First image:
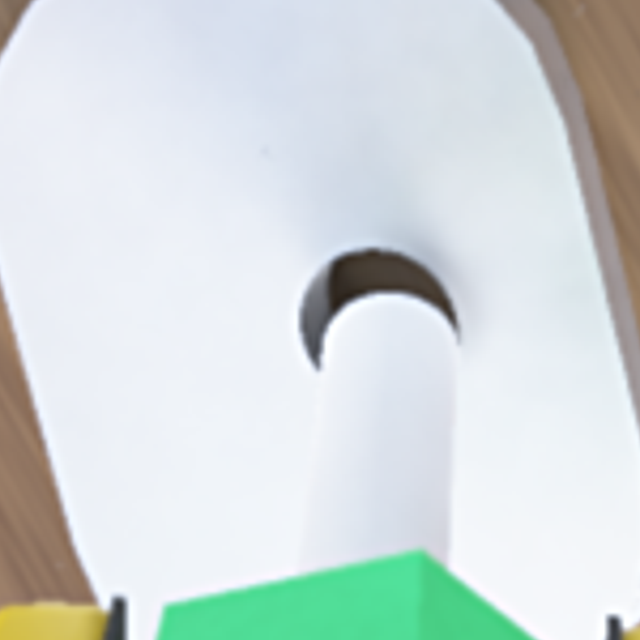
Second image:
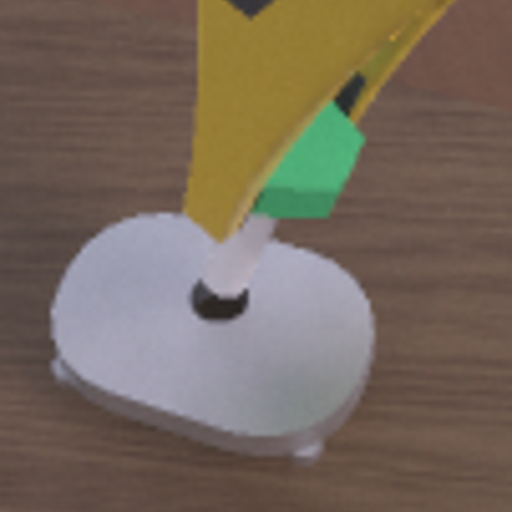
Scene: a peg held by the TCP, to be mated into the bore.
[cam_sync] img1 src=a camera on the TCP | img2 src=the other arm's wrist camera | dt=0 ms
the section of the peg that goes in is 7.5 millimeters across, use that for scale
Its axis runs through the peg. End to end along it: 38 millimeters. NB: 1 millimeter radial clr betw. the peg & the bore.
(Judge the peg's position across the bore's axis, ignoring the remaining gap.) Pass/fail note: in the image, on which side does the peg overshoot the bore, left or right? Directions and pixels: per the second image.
Right
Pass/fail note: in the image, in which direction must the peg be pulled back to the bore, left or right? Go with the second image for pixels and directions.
Left
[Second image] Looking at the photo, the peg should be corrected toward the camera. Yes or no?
Yes
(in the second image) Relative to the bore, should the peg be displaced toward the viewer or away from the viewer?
Toward the viewer
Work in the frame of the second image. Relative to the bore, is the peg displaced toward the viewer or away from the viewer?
Away from the viewer
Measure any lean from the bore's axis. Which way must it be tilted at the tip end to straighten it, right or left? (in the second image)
right
